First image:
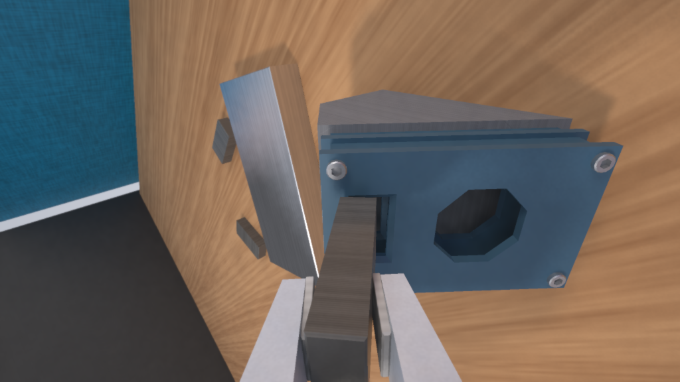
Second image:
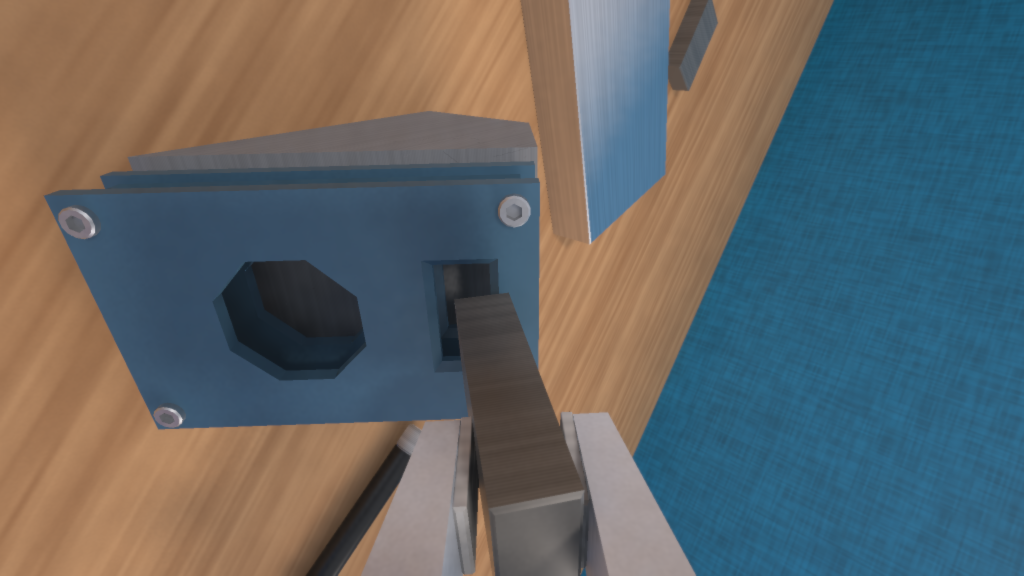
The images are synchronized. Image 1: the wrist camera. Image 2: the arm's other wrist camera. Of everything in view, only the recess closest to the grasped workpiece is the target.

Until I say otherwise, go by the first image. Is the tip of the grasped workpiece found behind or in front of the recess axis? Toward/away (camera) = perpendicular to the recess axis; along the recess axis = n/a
In front

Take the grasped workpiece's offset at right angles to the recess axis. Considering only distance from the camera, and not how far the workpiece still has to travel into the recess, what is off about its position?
It is too close to the camera

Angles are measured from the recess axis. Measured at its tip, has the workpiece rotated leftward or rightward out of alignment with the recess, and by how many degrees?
Rightward, 9°

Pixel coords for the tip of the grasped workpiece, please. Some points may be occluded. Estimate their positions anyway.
[358, 228]

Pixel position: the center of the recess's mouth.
[371, 231]

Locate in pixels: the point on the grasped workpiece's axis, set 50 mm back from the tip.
[340, 359]

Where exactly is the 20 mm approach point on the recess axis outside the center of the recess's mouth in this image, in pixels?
[378, 267]

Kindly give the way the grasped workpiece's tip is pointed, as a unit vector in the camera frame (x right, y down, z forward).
[0.13, -0.46, 0.88]

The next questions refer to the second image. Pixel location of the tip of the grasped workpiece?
[485, 343]

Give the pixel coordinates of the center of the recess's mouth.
[463, 319]

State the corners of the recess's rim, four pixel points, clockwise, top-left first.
[430, 268], [489, 267], [493, 364], [441, 365]

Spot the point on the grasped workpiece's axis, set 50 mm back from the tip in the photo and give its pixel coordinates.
[532, 537]

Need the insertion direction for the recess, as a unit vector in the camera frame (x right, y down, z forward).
[-0.03, -0.47, 0.88]

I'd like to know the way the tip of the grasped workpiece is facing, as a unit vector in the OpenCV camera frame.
[-0.19, -0.46, 0.87]

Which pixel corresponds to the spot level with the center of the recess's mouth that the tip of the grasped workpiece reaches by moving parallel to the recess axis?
[485, 333]

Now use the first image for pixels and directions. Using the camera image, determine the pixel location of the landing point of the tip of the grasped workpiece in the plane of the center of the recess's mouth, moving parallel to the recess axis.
[358, 222]

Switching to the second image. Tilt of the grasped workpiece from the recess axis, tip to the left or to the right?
Left

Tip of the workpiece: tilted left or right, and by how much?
Left by 9°

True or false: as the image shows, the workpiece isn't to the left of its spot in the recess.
True

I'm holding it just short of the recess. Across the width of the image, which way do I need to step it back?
To the left.
